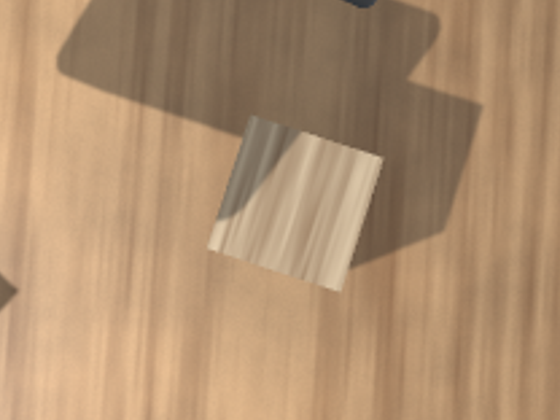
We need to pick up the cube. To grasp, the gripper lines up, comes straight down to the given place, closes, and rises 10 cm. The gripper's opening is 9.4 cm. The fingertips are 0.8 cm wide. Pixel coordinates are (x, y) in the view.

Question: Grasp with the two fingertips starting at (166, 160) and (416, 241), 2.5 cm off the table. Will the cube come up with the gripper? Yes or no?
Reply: Yes
